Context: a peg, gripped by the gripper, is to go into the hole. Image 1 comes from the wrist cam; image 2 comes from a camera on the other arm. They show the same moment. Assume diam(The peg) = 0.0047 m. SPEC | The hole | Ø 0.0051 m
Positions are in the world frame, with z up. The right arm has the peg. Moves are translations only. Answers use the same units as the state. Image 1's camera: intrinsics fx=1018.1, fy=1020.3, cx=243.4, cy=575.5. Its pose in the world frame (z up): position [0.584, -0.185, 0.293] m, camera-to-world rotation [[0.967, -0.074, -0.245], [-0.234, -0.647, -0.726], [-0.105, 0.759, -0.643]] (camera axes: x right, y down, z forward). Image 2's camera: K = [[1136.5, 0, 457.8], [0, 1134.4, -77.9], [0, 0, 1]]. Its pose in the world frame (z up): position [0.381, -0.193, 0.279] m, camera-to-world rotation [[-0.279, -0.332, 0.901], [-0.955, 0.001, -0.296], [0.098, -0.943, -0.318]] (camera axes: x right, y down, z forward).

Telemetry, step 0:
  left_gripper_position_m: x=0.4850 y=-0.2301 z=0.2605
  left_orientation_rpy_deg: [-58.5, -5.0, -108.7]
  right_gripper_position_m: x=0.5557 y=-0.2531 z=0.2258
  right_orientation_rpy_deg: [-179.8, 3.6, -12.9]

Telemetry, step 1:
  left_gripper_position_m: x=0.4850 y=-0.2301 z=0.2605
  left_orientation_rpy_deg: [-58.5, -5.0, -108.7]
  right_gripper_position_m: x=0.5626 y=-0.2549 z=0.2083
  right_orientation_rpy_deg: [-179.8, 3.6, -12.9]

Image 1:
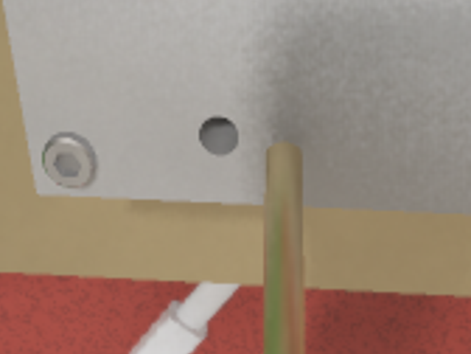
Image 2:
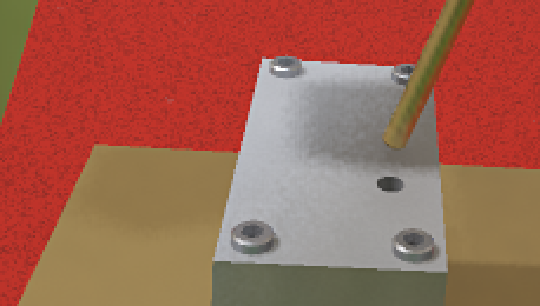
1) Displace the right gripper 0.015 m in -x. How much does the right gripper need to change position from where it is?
x=-0.0150 y=0.0000 z=0.0000
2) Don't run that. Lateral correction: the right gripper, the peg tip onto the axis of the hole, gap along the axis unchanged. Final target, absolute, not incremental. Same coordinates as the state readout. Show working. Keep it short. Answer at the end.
Now at x=0.5626 y=-0.2549 z=0.2083
Move by x=-0.0083 y=0.0019 z=0.0000
x: 0.5626 - 0.0083 = 0.5543
y: -0.2549 + 0.0019 = -0.2530
z: 0.2083 + 0.0000 = 0.2083
Final answer: x=0.5543 y=-0.2530 z=0.2083
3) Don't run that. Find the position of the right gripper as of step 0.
x=0.5557 y=-0.2531 z=0.2258
